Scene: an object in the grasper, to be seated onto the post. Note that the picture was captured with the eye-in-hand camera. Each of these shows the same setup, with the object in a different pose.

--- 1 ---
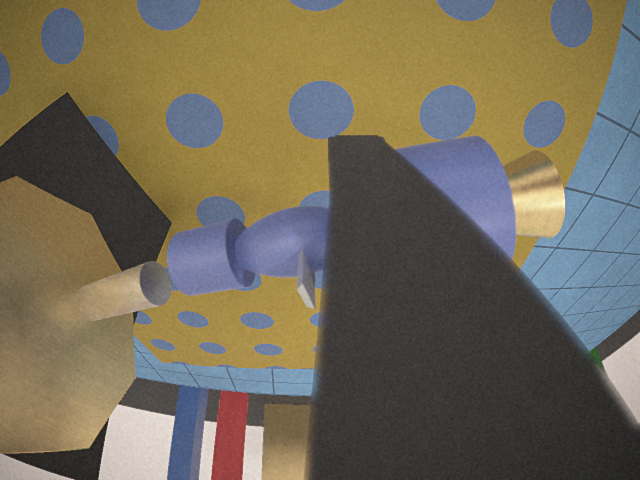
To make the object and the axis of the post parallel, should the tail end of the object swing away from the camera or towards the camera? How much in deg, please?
5° towards

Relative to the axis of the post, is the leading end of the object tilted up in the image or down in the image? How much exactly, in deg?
5° up

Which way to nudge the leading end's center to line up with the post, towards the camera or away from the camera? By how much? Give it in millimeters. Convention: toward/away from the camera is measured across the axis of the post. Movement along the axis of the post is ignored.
3.5 mm towards

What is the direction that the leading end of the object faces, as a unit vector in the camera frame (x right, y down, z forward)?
[-0.97, 0.19, 0.17]

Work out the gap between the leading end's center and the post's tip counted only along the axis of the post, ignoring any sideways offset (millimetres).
11.0

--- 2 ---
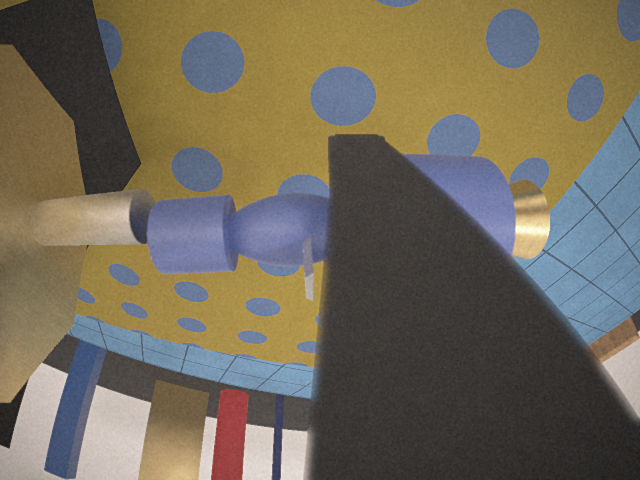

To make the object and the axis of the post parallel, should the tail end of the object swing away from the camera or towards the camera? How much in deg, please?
5° towards

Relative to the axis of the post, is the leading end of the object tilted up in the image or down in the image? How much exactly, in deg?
2° down

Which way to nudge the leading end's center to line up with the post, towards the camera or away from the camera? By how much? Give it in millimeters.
3.8 mm towards

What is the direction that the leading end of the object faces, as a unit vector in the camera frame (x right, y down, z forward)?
[-1.00, 0.05, -0.07]

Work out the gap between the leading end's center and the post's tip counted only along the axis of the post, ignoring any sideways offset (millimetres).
3.3

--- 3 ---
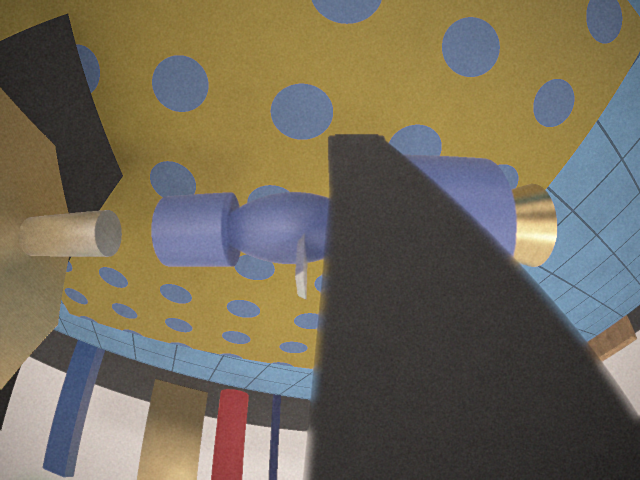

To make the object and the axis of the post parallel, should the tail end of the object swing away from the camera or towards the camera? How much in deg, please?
0°

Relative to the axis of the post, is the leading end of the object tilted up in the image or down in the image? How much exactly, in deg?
0°

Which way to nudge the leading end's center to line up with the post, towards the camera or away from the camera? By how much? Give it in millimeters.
0.0 mm

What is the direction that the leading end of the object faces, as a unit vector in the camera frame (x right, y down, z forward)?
[-1.00, 0.02, 0.02]

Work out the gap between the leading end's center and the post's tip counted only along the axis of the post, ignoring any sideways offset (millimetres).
21.1
